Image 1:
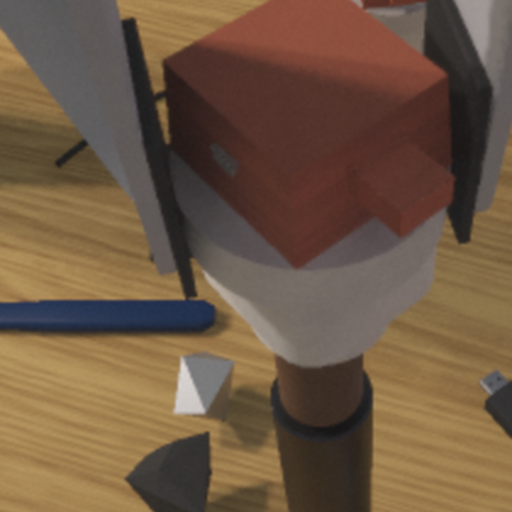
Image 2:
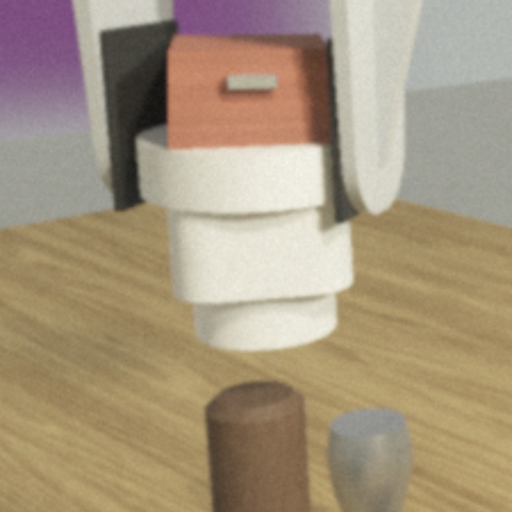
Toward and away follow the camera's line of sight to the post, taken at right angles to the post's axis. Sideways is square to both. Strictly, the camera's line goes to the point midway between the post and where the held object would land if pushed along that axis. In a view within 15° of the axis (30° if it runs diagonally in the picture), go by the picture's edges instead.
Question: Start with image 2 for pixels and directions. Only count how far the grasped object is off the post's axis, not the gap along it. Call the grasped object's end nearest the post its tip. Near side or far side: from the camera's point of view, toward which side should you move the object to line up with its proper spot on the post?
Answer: Near side
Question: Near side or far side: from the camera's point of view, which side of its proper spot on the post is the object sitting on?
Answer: Far side
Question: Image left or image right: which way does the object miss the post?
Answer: Image right
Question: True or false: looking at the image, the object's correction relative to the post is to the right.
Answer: False
